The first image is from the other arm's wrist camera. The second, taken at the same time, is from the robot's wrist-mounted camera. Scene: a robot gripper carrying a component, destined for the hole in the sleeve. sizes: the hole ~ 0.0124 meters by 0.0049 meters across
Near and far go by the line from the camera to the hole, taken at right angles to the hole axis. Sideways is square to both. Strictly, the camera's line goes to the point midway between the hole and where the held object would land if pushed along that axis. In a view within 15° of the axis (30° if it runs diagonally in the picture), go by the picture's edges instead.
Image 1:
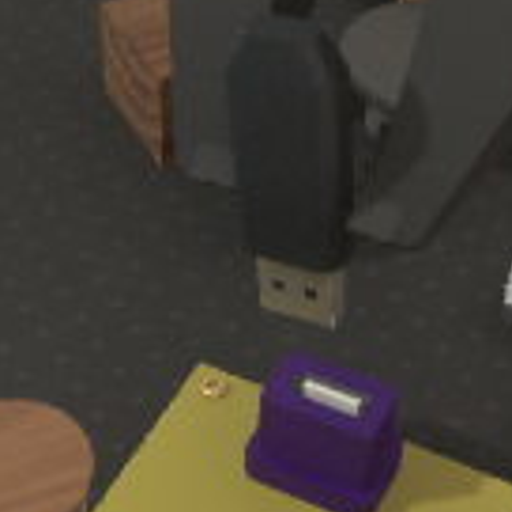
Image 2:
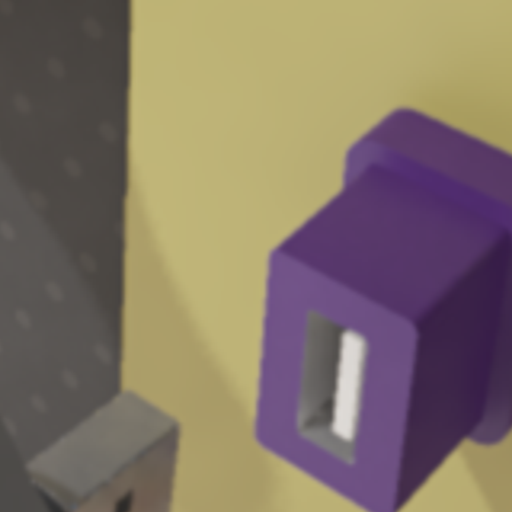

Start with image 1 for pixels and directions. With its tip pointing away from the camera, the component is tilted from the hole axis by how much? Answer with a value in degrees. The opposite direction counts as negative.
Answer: -1.5
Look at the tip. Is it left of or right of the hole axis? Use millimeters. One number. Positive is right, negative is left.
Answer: -5.1
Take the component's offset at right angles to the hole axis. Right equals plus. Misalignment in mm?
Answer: -5.1 mm
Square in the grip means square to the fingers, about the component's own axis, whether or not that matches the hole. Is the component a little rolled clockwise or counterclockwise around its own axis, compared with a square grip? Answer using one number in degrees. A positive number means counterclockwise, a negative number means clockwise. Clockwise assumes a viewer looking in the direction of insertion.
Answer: 0.0
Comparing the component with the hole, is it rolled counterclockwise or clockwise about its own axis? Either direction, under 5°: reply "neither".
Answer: neither
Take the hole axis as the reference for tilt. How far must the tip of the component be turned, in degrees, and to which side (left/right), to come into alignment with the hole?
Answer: 5.4 degrees, left
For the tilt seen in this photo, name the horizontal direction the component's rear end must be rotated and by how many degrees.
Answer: Right, 5.4°
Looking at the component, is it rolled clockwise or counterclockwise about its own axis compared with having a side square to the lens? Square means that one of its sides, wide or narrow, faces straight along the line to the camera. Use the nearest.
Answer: Clockwise
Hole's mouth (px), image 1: (329, 393)
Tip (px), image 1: (302, 308)
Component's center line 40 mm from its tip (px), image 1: (287, 83)
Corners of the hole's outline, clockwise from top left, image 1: (301, 370), (371, 396), (359, 417), (288, 389)
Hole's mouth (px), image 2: (330, 387)
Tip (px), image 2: (148, 473)
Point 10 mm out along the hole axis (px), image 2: (249, 467)
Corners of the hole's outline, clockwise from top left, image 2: (308, 307), (367, 340), (352, 465), (296, 431)
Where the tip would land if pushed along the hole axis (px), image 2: (308, 324)
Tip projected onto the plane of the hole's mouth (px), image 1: (297, 392)
